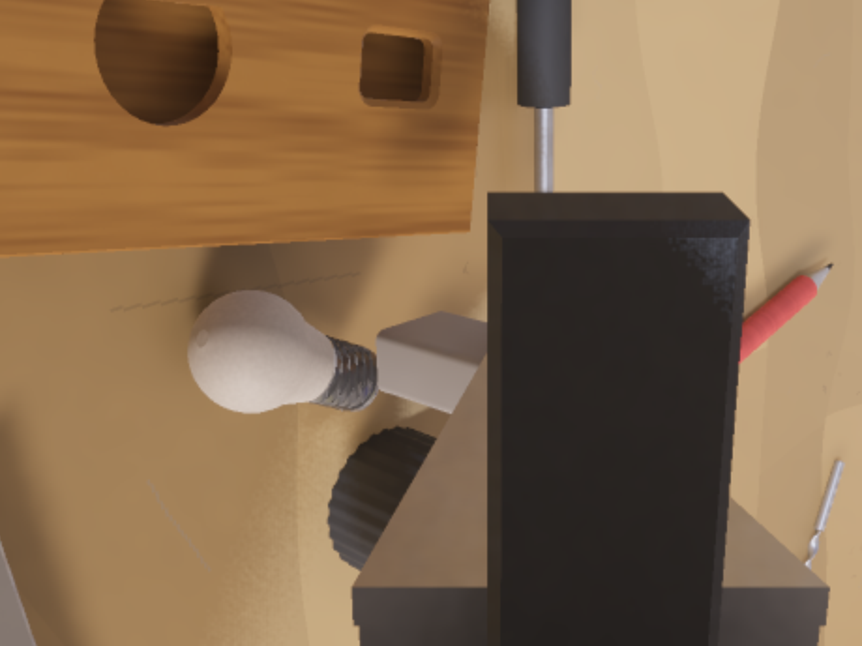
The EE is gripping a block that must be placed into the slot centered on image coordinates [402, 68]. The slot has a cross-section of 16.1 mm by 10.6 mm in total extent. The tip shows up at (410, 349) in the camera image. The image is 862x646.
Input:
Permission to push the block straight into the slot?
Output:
No. Twist the block 8° clockwise, as seen from its tail end. Shift the block 43.9 mm toward the top of the picture and 4.8 mm to the far side. Then push it straight in.
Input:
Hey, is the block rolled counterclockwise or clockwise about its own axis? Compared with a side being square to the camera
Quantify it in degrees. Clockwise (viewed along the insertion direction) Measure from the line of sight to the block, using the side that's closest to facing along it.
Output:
26° counterclockwise
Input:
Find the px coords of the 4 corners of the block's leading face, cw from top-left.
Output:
(375, 333), (441, 312), (443, 364), (378, 388)
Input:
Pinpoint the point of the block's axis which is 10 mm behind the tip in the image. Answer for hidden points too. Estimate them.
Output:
(457, 363)
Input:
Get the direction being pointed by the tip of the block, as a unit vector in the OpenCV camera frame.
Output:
[-0.75, -0.21, 0.63]
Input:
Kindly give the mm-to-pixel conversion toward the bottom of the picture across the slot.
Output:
6.1
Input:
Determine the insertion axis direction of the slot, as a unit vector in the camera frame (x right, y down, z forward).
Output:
[-0.73, -0.22, 0.64]
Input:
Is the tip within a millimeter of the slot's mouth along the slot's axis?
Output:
No
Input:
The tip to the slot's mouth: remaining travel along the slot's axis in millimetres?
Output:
19.0 mm
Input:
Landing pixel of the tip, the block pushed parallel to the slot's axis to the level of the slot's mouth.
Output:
(332, 324)
